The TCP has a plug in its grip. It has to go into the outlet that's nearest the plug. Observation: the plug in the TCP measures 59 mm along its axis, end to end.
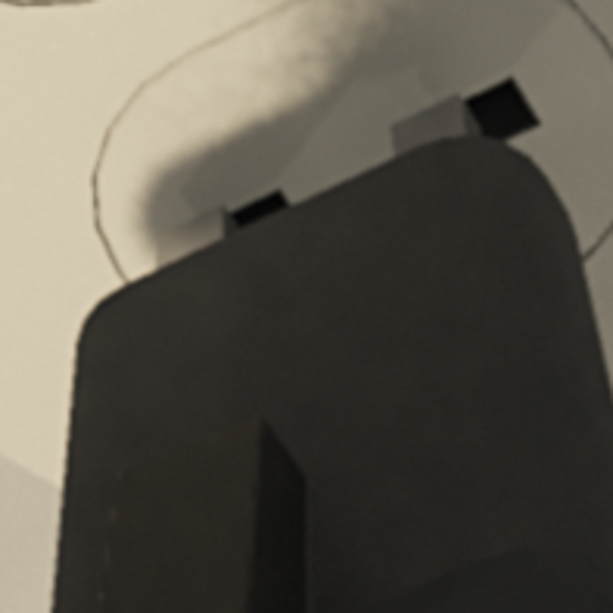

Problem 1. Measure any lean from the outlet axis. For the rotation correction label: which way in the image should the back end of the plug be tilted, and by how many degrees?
Right, 2°
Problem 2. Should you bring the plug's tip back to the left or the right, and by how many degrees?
The left, 2°
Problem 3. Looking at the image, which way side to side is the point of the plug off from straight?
Right
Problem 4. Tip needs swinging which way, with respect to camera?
Toward the camera.
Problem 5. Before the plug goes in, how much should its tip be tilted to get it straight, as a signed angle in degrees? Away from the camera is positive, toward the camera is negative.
-2°
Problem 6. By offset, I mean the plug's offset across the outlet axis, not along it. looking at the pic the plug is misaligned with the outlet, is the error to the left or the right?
to the left
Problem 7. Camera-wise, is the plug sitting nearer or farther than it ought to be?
nearer
